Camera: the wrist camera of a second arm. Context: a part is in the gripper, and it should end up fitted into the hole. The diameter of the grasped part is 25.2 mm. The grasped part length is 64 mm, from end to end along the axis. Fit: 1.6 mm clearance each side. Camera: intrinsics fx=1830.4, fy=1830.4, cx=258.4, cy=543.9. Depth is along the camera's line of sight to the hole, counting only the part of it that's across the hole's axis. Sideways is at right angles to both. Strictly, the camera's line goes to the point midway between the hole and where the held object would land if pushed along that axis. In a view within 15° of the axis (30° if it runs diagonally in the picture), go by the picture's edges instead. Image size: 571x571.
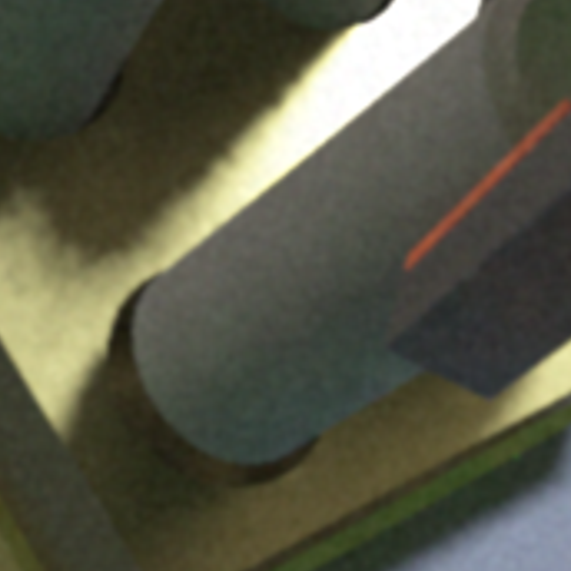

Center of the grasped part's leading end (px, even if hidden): [219, 366]
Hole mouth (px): [220, 374]
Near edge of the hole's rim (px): [148, 449]
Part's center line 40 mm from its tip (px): [435, 213]
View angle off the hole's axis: 33.8 degrees
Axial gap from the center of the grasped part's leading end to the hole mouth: 2.6 mm
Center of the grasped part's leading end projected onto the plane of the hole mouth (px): [210, 376]
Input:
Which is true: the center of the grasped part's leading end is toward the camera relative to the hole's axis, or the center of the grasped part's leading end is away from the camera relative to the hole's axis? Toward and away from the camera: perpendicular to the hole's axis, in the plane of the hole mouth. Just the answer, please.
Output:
Toward
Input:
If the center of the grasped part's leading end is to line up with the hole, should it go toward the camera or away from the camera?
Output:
Away
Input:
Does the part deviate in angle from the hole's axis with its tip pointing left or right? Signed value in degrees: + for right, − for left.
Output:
-7.1
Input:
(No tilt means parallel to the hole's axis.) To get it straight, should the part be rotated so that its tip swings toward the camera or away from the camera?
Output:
Away from the camera
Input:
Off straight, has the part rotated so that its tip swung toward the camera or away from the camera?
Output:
Toward the camera
